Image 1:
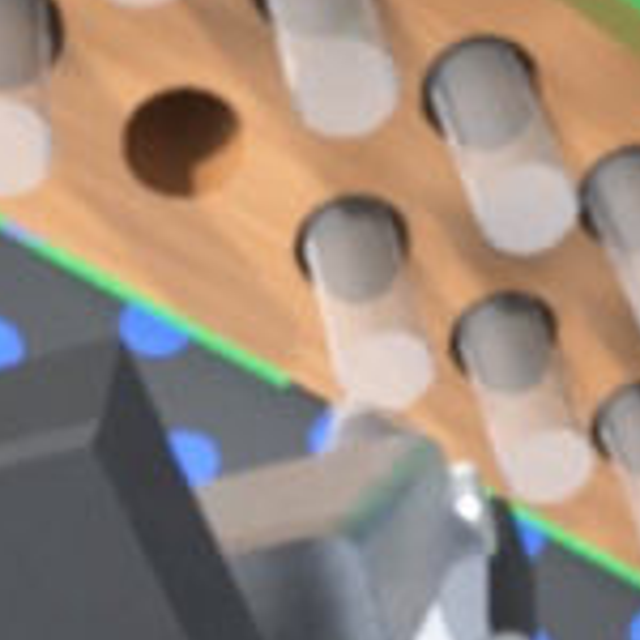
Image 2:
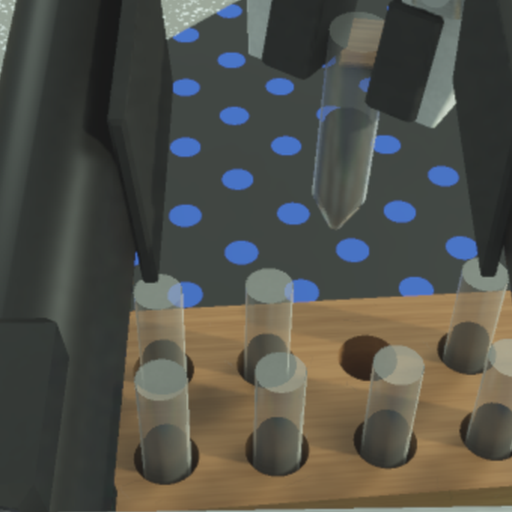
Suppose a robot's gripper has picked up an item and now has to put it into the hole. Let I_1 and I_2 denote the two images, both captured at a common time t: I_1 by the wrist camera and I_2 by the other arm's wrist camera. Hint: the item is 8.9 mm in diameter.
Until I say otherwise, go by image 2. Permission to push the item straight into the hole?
No. Tilt the item's back end 6° away from the camera, pivoting on its tip. Move the item 0.0089 m right and 0.0064 m away from the camera. Then guide it straight in.

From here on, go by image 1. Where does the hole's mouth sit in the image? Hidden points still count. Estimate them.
(184, 143)

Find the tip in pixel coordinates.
(353, 408)

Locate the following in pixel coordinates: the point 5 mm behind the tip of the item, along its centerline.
(365, 439)

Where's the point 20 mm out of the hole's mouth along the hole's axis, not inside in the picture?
(201, 251)

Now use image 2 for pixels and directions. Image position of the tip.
(334, 224)

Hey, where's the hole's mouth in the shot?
(367, 357)

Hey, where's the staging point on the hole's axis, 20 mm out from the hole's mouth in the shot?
(377, 289)

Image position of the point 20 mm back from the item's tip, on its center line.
(346, 140)

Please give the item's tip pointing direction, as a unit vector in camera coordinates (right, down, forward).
[-0.05, 0.63, 0.77]

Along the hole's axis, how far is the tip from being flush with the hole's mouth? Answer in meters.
0.0414 m

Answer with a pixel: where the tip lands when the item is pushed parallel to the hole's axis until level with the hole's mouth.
(320, 377)

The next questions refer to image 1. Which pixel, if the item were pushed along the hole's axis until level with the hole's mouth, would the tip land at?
(295, 164)

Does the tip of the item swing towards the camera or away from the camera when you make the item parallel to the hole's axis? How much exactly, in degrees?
4° towards
